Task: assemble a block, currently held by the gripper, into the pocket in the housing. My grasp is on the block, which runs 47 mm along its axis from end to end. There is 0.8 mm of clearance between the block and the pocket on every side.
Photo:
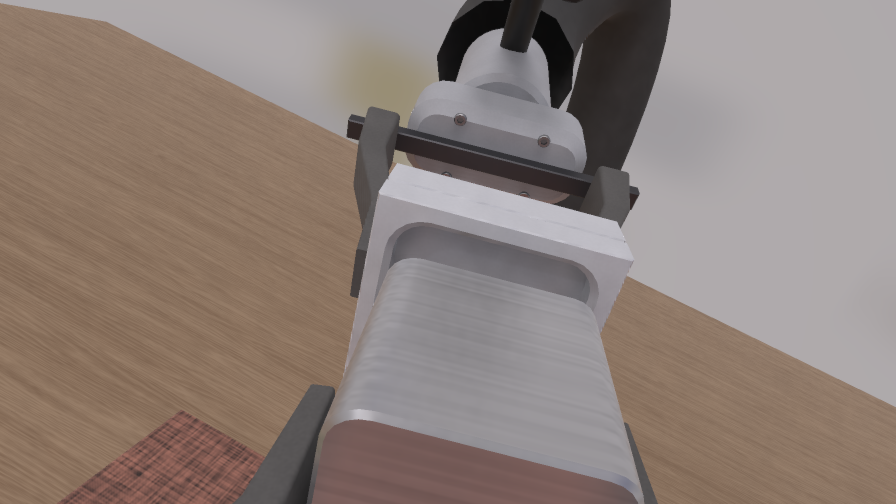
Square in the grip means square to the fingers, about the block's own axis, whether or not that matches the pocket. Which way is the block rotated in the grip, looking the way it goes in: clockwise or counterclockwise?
clockwise

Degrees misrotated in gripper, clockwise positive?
+10°
